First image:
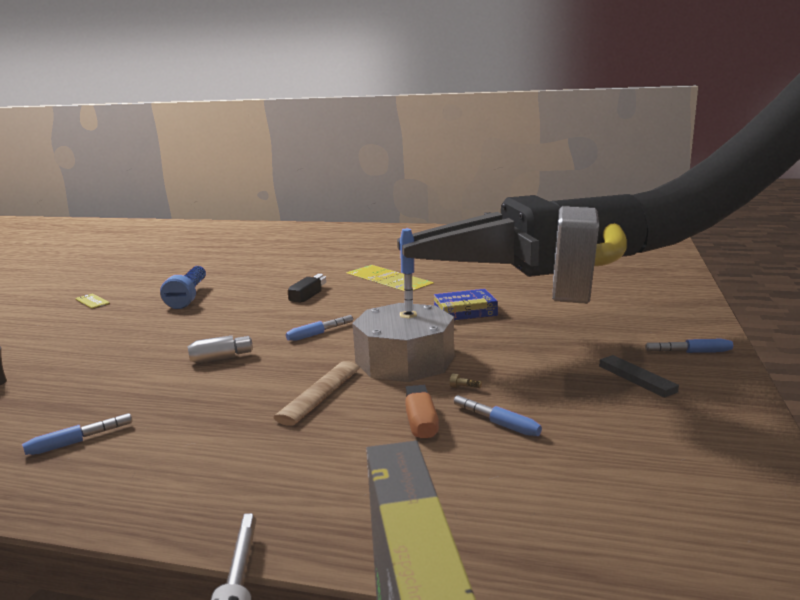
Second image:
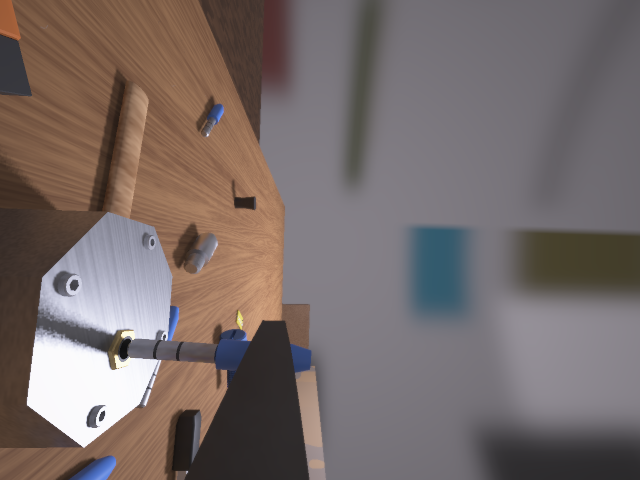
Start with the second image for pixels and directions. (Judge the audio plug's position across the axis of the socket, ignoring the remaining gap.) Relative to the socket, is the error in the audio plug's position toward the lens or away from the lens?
Toward the lens

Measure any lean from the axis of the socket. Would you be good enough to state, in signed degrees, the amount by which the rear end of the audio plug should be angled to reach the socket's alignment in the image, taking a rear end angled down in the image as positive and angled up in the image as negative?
-3°

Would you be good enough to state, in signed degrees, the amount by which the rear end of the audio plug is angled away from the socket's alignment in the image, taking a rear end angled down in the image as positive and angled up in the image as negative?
+3°

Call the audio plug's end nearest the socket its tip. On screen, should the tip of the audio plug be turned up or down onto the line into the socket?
down
